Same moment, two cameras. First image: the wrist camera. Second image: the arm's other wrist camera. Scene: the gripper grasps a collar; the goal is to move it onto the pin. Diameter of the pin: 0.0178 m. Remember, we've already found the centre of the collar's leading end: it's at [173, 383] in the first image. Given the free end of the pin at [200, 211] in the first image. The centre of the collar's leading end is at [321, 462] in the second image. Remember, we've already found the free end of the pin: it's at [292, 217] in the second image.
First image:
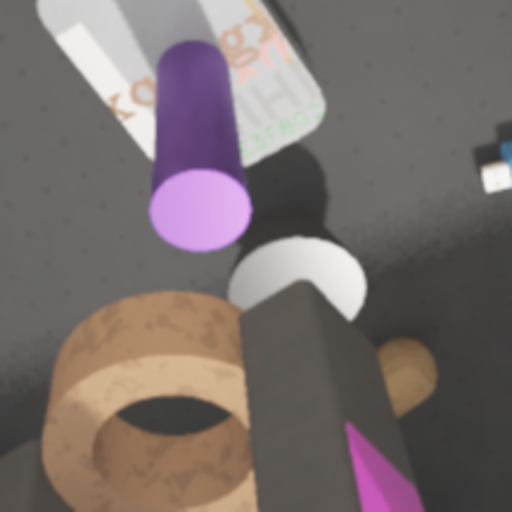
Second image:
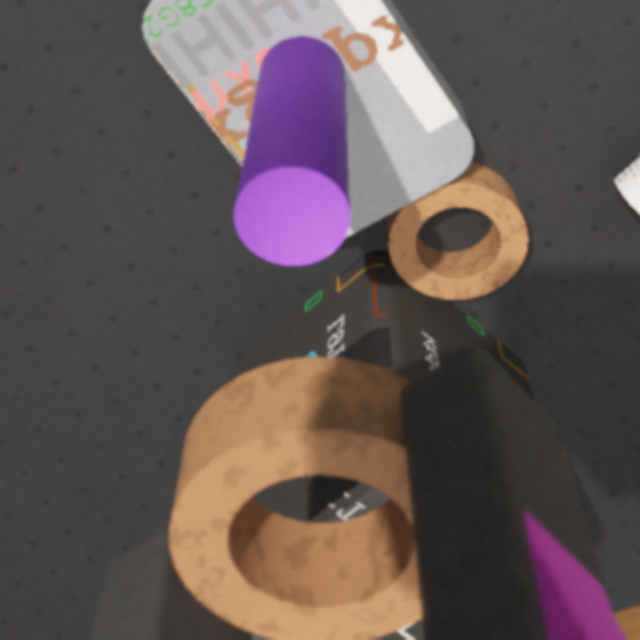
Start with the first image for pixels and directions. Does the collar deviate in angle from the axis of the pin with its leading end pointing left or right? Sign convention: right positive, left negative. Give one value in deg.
0
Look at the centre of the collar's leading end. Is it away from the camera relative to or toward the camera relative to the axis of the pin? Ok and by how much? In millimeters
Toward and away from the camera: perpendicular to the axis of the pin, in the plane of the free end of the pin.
5.3 mm toward
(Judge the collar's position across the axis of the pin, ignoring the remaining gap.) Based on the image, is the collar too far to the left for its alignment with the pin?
Yes
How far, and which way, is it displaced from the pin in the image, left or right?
4.8 mm left
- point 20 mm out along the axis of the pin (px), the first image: [205, 300]
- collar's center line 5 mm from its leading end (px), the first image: [173, 419]
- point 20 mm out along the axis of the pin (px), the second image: [285, 309]
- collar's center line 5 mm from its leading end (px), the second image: [321, 503]
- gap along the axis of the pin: 38.4 mm
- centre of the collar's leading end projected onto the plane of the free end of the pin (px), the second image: [324, 245]
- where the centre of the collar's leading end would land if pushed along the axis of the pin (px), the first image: [172, 187]
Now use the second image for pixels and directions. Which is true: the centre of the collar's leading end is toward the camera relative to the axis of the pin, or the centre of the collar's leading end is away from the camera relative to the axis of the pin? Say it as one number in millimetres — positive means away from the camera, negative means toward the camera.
4.9
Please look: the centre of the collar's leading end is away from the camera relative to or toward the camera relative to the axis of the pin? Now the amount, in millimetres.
4.9 mm away
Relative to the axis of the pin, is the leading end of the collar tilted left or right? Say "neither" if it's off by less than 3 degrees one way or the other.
neither
